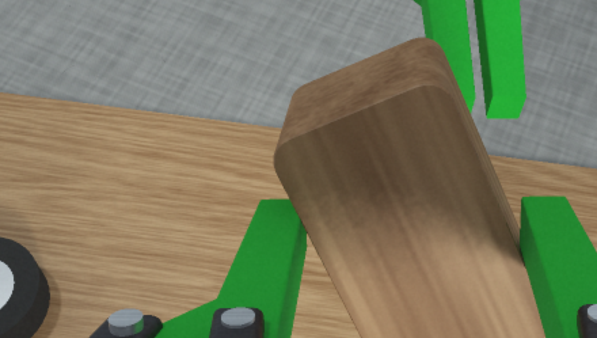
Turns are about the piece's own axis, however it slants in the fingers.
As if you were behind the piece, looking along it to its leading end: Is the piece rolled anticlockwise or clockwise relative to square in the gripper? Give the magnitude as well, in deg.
anticlockwise, 23°
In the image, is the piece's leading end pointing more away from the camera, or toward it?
away
